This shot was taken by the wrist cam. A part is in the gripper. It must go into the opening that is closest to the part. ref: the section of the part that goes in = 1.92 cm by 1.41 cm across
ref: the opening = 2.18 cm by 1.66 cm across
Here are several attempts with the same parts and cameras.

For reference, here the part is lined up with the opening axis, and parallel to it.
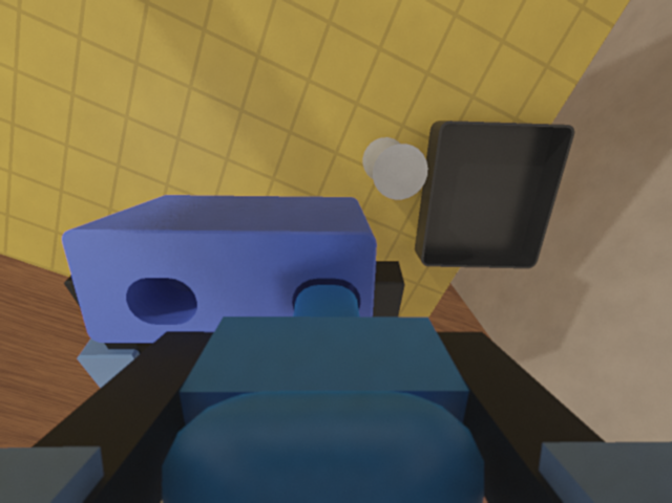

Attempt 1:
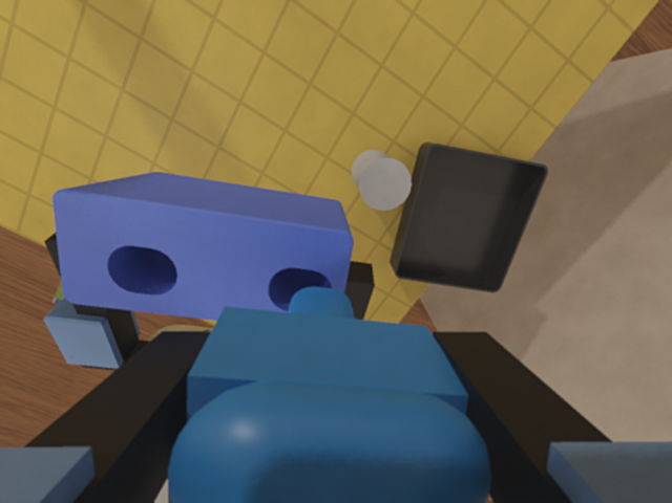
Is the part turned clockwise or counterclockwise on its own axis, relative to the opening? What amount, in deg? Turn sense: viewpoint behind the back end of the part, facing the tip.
1° counterclockwise

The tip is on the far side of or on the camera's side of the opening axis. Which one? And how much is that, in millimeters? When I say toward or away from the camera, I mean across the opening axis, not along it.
0.3 mm to the far side

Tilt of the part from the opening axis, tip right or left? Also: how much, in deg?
2° left

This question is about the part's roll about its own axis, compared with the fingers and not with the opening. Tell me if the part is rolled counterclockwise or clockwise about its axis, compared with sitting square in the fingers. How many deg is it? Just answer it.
8° clockwise

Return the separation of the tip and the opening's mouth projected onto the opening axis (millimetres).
9.6

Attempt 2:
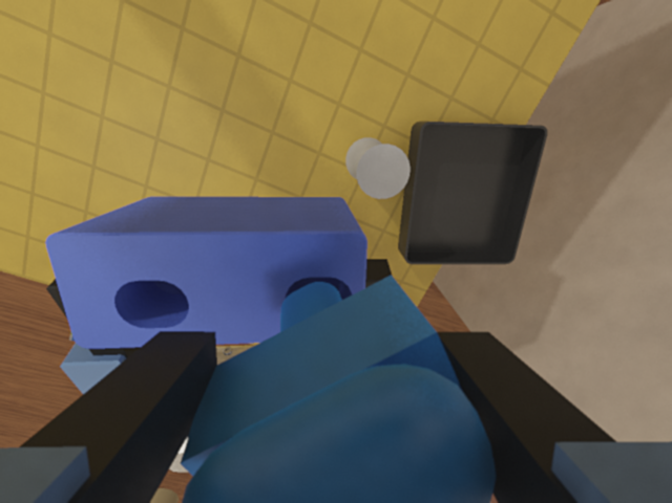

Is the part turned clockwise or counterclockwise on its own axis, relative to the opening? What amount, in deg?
27° counterclockwise

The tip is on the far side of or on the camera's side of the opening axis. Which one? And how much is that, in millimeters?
0.4 mm to the camera's side

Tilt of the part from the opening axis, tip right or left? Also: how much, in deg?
4° left

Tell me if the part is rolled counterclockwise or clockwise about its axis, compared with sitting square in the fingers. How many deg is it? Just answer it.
27° counterclockwise

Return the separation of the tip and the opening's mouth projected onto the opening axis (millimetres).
3.2

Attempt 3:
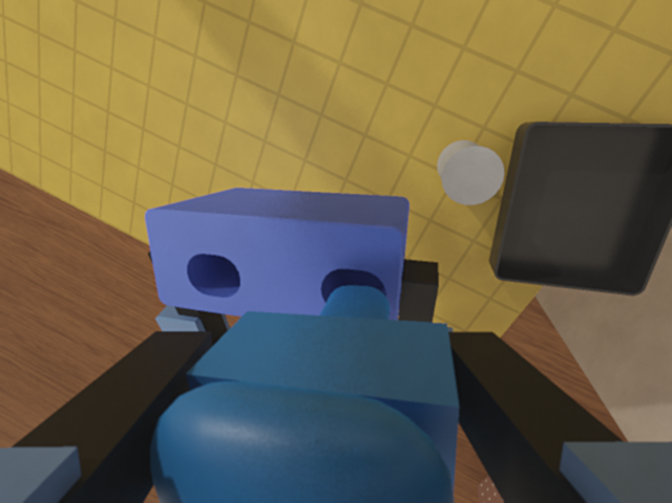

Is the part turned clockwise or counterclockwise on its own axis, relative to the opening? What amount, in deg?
5° counterclockwise

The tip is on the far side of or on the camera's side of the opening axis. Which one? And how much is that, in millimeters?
0.2 mm to the far side

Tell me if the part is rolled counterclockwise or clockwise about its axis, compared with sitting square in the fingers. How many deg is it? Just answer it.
5° counterclockwise

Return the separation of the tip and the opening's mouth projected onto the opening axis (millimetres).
5.6

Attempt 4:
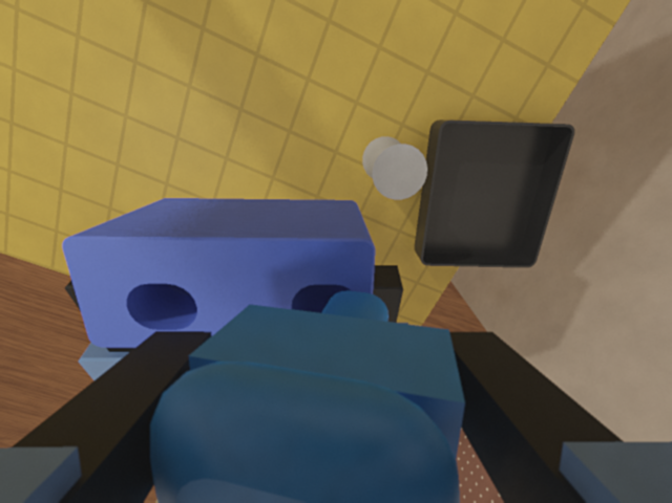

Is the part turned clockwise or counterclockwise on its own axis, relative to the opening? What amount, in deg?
0°

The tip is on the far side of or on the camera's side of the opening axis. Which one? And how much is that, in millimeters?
0.8 mm to the far side

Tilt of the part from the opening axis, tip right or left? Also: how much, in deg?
14° right

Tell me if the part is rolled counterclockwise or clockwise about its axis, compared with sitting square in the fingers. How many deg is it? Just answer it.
1° clockwise

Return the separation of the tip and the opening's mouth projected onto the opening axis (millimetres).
2.5

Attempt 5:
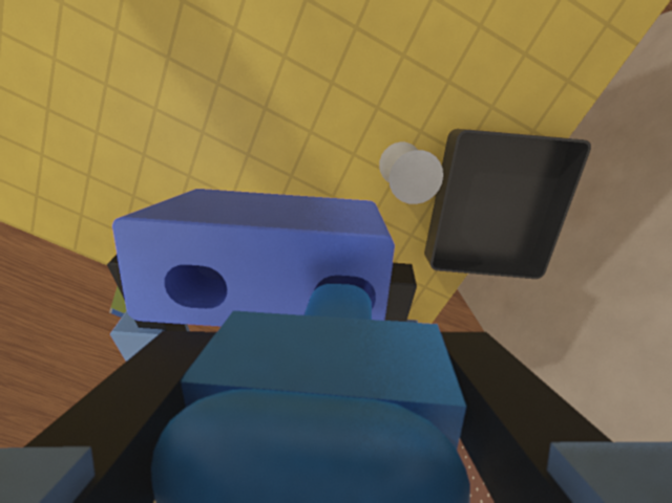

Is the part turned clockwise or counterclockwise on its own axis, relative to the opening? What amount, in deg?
3° counterclockwise

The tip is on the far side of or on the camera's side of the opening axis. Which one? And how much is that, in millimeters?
3.5 mm to the camera's side

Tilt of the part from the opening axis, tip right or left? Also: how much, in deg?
5° right

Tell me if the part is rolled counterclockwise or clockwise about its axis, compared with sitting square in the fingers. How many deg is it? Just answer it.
0°

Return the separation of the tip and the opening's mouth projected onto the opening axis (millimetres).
10.4

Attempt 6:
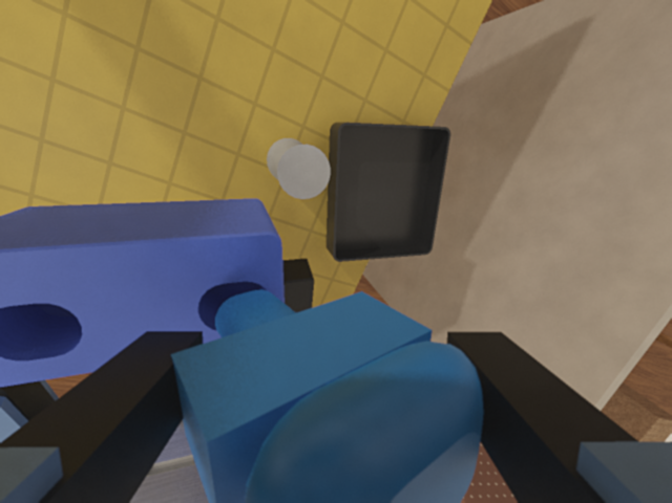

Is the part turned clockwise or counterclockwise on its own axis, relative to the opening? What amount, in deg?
0°

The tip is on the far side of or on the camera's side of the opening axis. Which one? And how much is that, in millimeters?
0.1 mm to the camera's side

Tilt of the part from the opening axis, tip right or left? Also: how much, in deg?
19° left

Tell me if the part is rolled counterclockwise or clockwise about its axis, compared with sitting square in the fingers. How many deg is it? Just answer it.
0°

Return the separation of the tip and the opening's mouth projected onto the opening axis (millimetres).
4.9

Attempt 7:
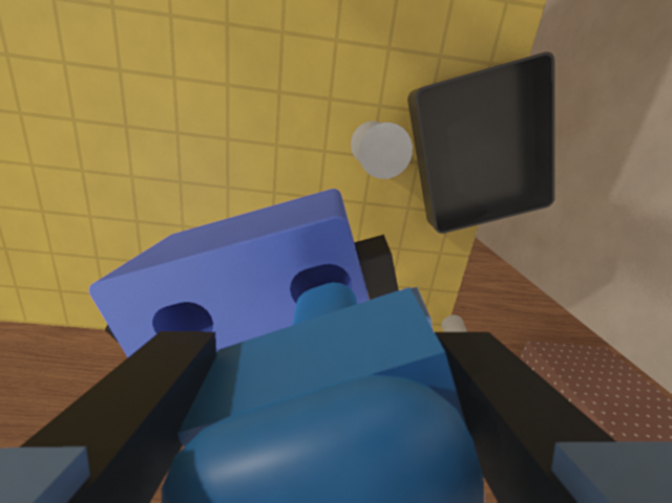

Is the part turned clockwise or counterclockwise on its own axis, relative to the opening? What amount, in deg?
4° counterclockwise

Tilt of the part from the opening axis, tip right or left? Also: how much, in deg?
0°

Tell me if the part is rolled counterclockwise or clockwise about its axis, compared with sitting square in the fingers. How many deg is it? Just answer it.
21° counterclockwise

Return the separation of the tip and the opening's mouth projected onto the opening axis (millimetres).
11.8
